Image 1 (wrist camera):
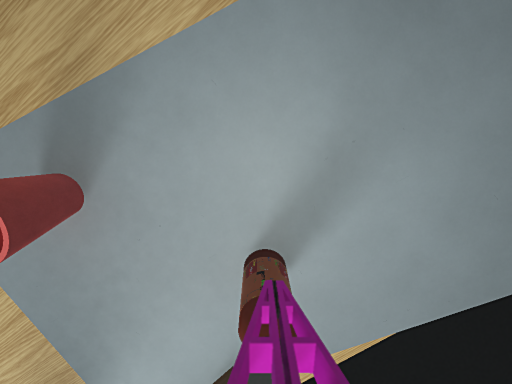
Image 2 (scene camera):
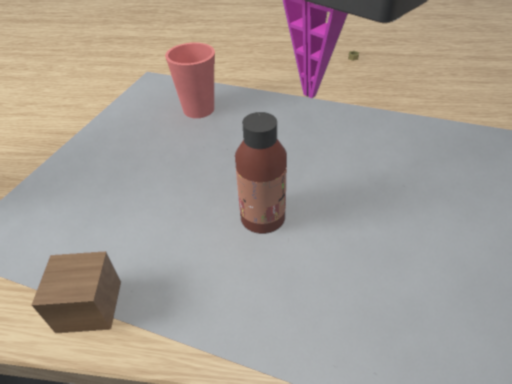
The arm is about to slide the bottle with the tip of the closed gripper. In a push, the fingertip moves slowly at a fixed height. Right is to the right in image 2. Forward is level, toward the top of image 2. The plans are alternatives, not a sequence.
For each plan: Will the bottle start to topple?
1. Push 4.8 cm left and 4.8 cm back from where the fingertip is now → Yes
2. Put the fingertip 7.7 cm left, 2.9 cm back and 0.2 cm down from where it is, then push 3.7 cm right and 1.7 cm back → Yes
